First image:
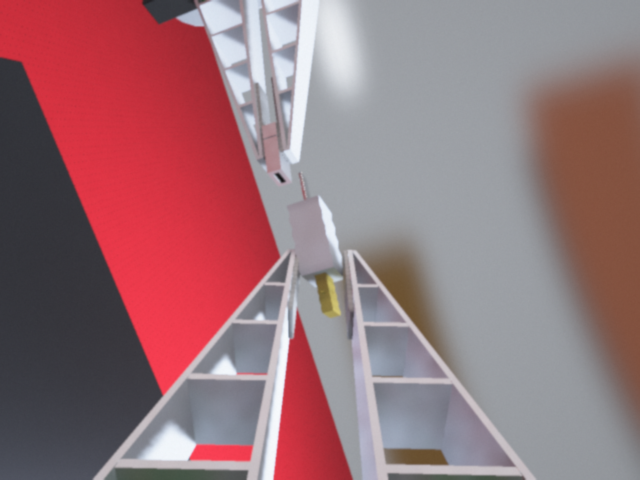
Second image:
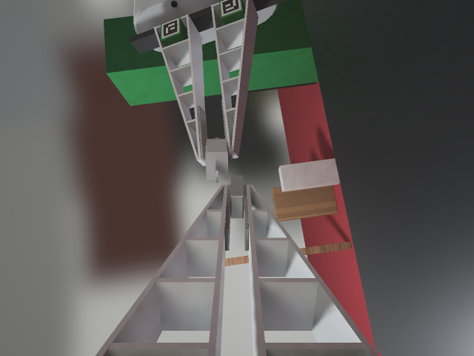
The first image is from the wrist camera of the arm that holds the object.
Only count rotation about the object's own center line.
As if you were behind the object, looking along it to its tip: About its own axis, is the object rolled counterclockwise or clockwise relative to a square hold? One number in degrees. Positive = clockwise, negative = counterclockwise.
-18
